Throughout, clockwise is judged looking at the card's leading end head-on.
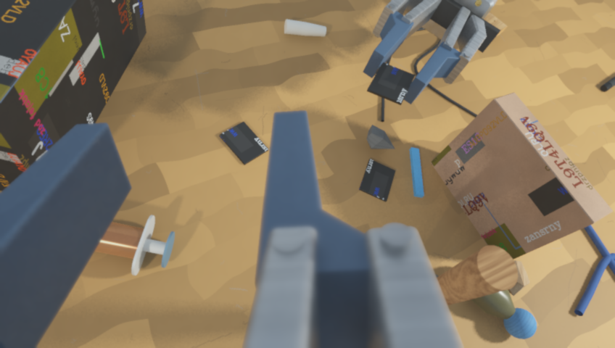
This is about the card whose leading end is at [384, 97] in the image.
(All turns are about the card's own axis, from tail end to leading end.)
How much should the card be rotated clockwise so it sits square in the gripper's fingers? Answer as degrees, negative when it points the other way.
9
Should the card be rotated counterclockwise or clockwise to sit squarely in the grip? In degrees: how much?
9° clockwise
